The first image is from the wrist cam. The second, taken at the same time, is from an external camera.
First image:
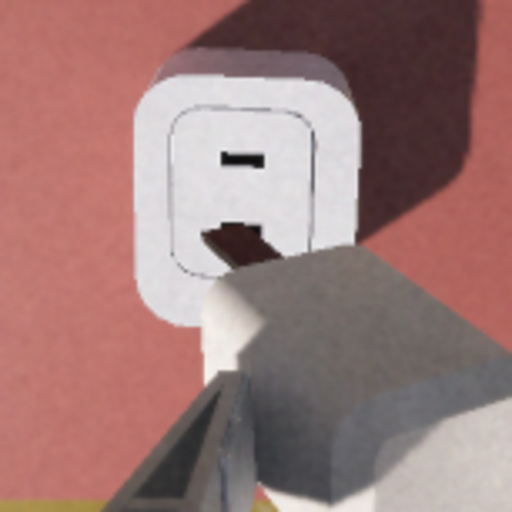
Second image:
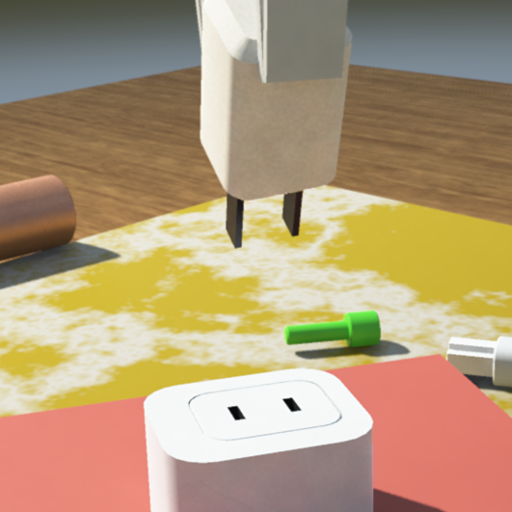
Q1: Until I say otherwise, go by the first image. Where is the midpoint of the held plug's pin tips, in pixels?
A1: (223, 273)

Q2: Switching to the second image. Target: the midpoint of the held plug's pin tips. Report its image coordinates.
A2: (262, 233)

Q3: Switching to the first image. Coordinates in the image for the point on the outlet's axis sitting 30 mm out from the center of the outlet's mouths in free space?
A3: (235, 256)

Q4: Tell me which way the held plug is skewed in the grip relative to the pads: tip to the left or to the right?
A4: Left

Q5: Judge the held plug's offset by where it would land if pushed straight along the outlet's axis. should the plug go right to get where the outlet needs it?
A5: yes

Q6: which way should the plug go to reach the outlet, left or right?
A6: right

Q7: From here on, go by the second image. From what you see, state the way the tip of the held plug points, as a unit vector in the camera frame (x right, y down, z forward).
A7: [-0.03, 0.72, 0.69]

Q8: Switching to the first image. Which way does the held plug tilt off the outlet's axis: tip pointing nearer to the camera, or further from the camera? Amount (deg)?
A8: Nearer, 0.1°

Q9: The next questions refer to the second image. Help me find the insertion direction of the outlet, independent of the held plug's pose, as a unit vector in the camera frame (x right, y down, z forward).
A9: [0.04, 0.95, 0.30]

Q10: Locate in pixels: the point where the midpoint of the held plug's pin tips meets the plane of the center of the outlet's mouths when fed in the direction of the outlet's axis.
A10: (267, 405)

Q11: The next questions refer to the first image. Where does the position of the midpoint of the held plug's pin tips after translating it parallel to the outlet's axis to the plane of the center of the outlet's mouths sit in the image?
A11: (234, 188)

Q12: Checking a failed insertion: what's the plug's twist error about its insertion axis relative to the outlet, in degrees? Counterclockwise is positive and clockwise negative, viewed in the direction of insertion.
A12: 3.4°

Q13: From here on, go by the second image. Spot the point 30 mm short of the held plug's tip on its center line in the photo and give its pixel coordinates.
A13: (269, 121)

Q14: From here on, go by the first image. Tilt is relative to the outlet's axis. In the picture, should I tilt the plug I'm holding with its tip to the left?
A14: No

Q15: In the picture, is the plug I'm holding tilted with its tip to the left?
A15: Yes

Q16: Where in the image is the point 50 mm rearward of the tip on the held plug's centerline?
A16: (418, 458)

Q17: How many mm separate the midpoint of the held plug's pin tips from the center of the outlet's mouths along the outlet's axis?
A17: 40 mm

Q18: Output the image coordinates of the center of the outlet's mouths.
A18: (242, 195)

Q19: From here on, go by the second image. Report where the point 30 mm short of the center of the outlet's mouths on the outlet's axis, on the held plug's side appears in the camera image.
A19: (259, 280)

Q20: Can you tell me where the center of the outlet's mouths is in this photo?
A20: (264, 408)

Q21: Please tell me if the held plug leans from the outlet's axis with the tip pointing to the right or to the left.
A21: Left

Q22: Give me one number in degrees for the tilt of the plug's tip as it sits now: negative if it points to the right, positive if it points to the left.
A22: +4.2°

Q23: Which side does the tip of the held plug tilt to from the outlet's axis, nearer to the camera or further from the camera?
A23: Further

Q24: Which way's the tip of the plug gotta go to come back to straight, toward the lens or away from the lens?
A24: Toward
